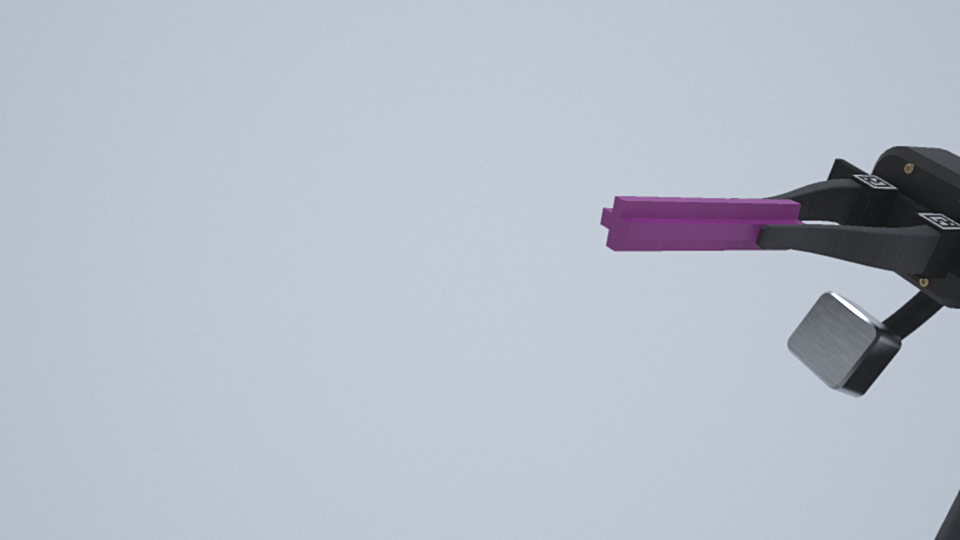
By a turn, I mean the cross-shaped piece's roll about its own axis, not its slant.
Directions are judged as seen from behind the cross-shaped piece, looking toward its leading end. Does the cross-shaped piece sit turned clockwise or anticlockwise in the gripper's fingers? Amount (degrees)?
10° clockwise
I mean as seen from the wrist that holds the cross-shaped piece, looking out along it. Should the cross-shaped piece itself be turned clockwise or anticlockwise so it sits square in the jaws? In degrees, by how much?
10° anticlockwise
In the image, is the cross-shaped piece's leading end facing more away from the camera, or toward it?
toward
